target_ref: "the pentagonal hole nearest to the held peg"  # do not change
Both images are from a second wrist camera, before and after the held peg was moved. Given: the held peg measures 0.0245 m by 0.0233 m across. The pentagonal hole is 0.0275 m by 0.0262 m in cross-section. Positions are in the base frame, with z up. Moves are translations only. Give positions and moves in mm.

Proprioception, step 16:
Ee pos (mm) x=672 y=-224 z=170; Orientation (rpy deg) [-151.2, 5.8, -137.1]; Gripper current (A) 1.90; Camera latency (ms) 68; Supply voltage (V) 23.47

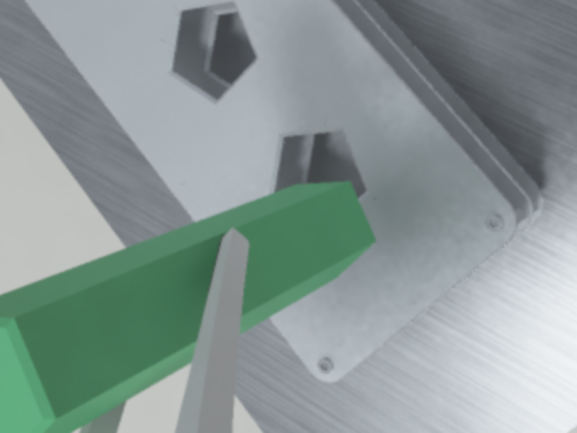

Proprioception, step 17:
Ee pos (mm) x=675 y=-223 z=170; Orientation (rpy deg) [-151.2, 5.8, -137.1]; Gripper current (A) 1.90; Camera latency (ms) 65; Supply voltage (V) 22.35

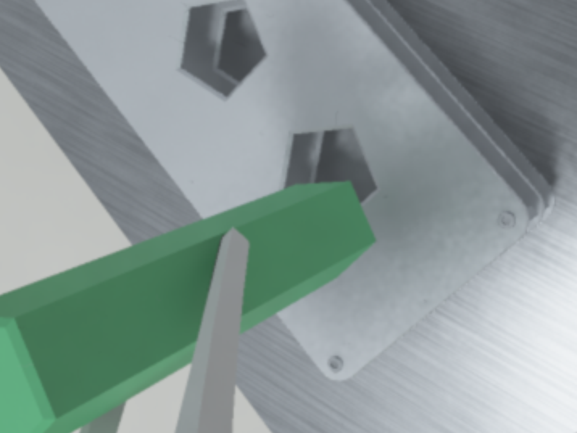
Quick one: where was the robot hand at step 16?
x=672 y=-224 z=170
